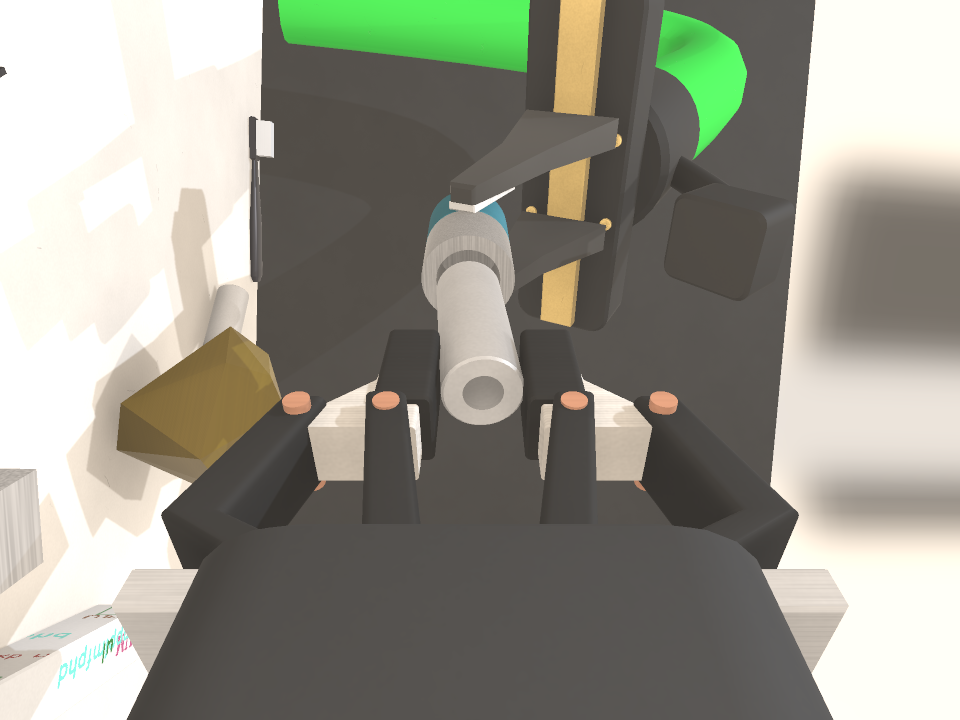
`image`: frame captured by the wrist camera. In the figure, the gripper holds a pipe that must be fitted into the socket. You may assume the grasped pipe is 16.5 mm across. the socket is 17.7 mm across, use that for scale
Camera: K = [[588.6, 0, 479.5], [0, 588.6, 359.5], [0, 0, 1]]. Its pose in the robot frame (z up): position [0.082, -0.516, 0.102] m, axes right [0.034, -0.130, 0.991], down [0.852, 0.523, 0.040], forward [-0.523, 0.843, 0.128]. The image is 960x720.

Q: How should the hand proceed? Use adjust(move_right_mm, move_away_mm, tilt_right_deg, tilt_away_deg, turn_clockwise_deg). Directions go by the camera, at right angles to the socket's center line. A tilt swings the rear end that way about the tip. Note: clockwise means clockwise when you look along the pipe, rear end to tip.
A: adjust(0.0, 1.7, -3, 0, 0)
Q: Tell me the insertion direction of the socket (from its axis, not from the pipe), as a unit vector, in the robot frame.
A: [-0.90, 0.43, 0.07]
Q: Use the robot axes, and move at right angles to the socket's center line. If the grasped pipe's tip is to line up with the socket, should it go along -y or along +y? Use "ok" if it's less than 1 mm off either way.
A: +y
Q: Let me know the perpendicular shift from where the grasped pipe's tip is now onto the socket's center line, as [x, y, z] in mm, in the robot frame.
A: [0.8, 1.6, 0.1]
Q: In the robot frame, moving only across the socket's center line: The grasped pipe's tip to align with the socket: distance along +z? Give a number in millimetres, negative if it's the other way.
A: 0.1
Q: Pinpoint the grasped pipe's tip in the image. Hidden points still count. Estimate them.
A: (468, 290)
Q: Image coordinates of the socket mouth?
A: (468, 280)
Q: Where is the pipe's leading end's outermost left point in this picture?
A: (436, 291)
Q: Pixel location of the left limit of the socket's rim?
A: (436, 280)
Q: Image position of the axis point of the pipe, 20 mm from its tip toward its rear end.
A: (473, 328)
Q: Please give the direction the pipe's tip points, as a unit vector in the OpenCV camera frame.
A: [-0.08, -0.53, 0.84]
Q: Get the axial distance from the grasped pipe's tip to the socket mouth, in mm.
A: 10.2
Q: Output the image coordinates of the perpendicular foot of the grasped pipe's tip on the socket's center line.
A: (468, 296)
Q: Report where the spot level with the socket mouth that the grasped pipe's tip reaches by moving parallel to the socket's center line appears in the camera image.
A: (468, 274)
